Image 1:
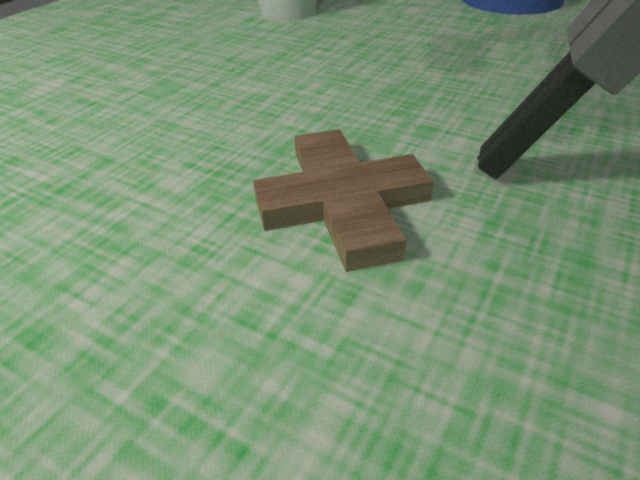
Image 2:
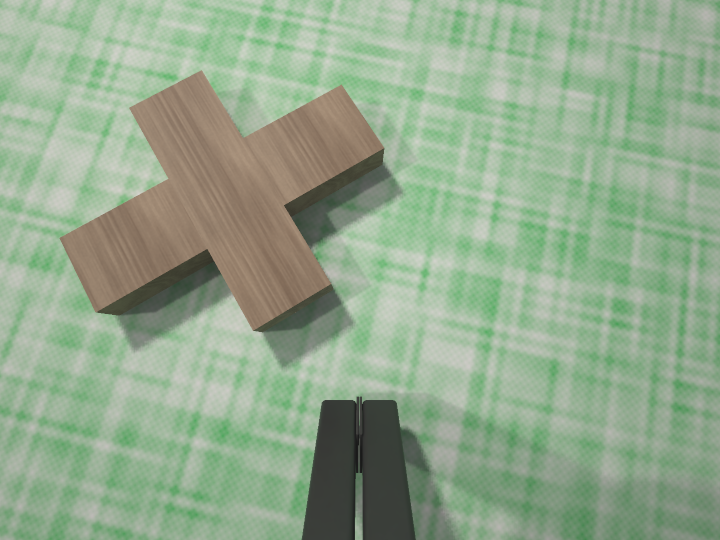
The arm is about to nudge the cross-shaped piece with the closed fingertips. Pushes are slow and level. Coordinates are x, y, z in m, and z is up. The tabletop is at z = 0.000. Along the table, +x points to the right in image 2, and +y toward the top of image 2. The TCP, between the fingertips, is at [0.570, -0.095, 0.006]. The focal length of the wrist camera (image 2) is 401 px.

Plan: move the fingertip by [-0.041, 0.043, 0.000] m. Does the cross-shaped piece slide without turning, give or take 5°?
No.
